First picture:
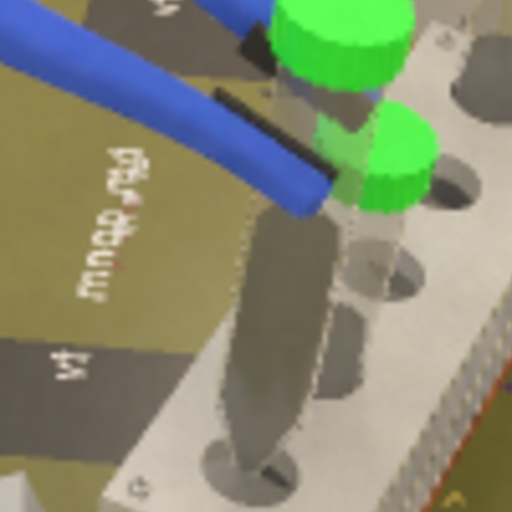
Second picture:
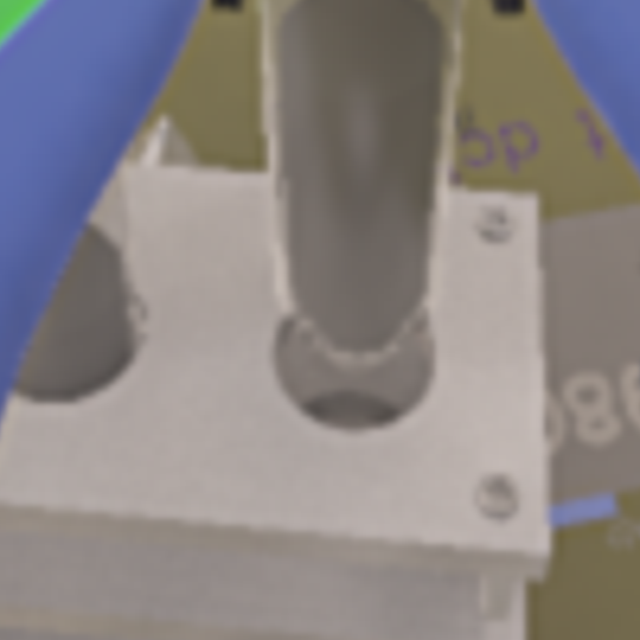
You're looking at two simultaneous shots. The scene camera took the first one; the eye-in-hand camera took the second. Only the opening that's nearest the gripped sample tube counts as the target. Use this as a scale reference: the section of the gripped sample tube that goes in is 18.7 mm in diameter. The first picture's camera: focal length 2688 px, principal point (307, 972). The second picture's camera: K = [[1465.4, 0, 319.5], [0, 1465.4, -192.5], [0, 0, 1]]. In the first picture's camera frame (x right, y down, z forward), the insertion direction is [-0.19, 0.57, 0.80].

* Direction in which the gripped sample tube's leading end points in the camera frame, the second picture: [0.01, 0.77, 0.64]
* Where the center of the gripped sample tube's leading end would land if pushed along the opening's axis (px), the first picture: (246, 470)
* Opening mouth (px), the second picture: (354, 353)
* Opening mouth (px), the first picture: (250, 470)
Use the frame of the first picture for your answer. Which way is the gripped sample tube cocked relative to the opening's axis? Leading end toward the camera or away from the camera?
Toward
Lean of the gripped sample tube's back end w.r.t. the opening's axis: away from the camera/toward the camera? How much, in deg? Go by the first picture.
1.7° away
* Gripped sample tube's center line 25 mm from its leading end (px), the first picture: (268, 370)
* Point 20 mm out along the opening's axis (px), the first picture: (268, 394)
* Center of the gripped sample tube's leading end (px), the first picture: (247, 469)
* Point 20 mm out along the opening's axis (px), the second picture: (359, 253)
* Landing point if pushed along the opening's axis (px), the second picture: (357, 357)
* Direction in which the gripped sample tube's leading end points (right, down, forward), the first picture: [-0.18, 0.60, 0.78]
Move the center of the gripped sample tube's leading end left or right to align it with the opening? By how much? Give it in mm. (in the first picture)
0.6 mm right
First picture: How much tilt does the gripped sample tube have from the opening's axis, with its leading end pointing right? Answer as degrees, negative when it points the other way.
1.3
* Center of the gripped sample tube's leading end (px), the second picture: (357, 356)
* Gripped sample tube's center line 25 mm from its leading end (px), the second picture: (358, 234)
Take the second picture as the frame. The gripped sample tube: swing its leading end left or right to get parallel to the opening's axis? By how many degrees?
1.4° left
